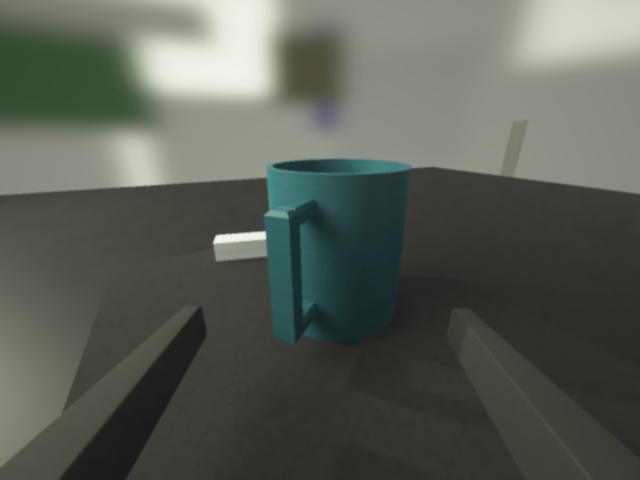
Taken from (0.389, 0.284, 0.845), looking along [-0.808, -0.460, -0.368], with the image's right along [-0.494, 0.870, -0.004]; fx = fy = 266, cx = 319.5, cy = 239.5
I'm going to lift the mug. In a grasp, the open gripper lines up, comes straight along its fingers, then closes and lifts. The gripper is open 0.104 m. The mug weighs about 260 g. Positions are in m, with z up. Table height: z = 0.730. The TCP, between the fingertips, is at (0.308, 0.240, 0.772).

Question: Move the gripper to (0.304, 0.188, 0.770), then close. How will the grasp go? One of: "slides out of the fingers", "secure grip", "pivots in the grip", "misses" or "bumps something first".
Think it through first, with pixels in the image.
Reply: Open fingertips: (147, 286) and (342, 288)
Their height above the table: 0.040 m
Way in: clear.
The fingers overlap it by 0.019 m from their tips.
Width at the pads: 0.014 m
Once gripped, the pads press on it head-on.
Weight: about 260 g
Center of mass: (333, 252)
The pads can hold that.
Answer: secure grip

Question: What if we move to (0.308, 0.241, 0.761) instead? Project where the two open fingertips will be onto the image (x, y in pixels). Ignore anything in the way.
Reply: (210, 340) and (447, 343)

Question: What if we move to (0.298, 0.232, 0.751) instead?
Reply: (217, 338) and (427, 340)
